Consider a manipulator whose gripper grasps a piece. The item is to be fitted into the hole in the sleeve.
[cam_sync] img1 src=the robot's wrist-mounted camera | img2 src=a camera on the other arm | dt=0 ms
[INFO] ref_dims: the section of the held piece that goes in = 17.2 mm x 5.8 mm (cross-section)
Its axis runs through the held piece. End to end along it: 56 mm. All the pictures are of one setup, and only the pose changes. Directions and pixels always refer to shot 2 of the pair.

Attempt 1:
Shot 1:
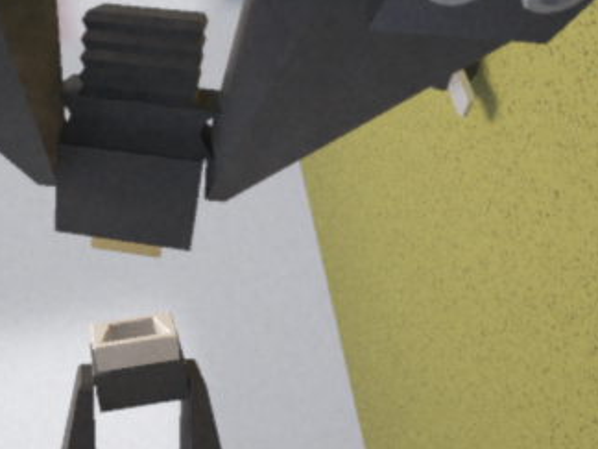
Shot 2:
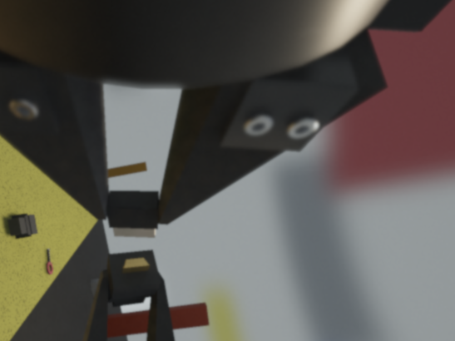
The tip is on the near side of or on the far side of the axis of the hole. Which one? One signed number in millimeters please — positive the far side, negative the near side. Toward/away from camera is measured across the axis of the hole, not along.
-2

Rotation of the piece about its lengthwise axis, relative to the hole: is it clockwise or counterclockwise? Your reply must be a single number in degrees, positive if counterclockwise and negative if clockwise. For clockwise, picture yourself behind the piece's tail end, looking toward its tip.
-16

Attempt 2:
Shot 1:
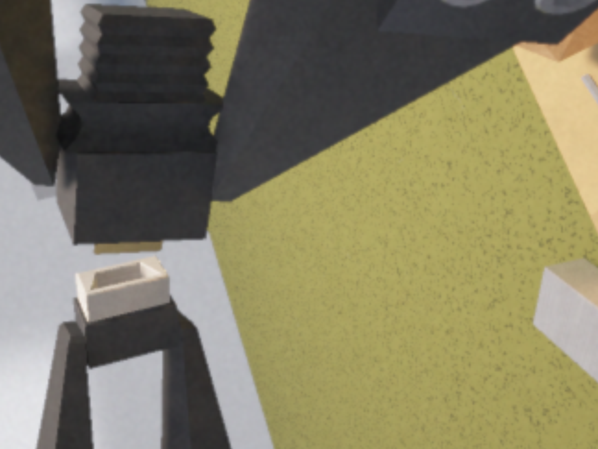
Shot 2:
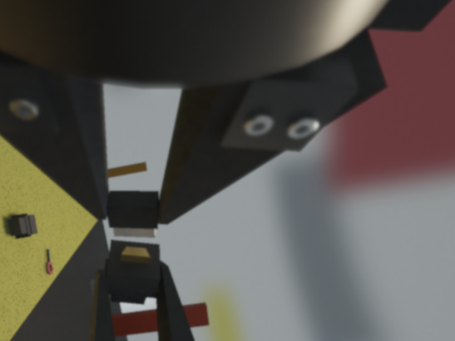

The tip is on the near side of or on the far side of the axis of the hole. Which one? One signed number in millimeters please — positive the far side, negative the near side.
-6

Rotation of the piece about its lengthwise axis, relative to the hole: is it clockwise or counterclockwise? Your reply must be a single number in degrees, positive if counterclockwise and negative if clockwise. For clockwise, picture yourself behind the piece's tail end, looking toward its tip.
-3

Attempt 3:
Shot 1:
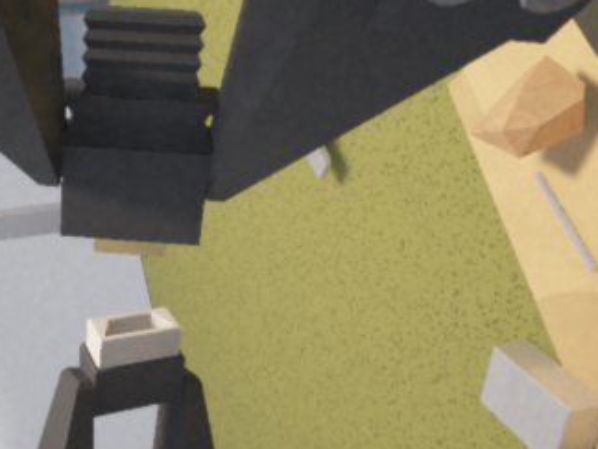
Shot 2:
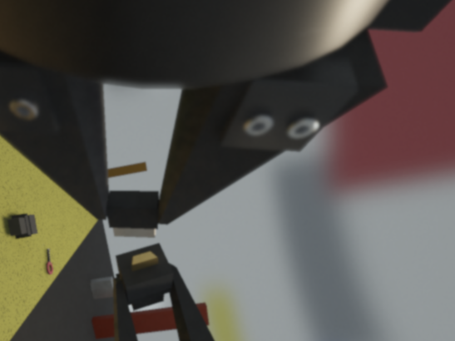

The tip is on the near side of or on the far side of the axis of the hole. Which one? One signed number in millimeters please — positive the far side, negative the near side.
-2

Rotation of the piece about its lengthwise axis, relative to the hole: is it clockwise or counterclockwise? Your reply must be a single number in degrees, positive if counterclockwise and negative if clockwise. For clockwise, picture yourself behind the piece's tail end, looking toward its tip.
-23

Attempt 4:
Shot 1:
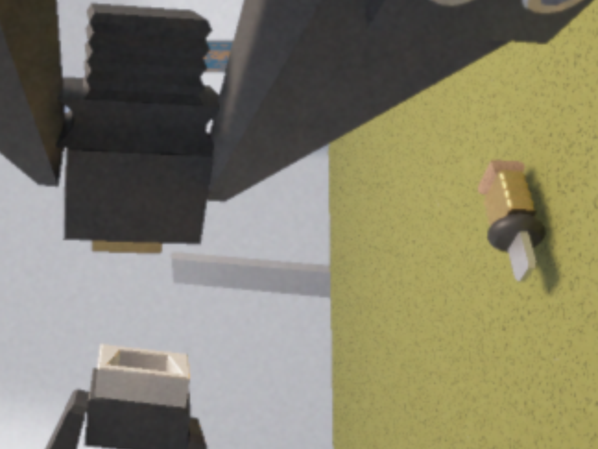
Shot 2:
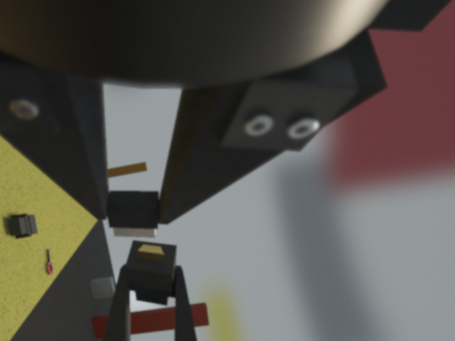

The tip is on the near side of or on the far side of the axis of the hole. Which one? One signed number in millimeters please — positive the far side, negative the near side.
7

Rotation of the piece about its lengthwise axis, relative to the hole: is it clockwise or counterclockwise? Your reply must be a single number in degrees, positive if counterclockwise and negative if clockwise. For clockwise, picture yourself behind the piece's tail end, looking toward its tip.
7

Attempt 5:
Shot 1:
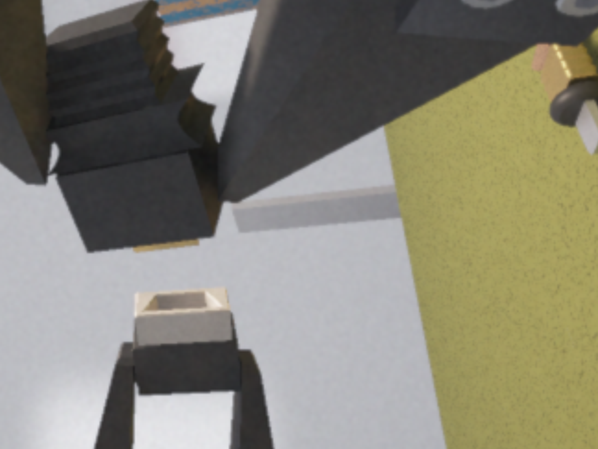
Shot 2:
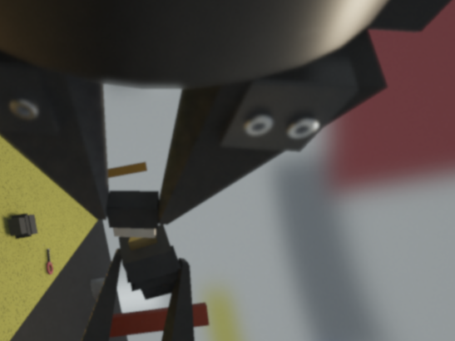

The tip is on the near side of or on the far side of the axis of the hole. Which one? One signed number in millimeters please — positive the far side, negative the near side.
7

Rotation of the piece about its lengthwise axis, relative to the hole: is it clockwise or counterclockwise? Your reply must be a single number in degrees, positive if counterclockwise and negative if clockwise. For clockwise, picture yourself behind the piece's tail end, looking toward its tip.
-14

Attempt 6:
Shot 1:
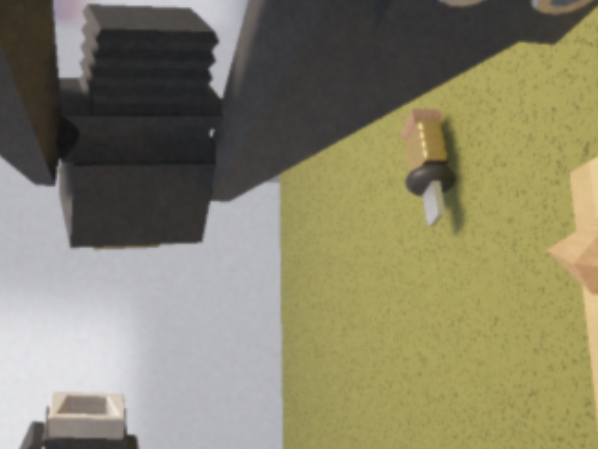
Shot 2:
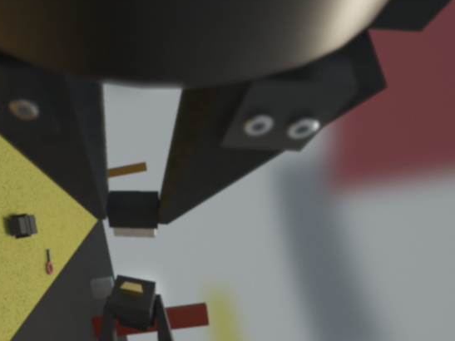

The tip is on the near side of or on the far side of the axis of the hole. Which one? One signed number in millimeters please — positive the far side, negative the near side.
1

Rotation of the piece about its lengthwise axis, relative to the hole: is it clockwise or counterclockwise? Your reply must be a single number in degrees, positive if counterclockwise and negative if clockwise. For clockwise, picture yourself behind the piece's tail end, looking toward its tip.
9
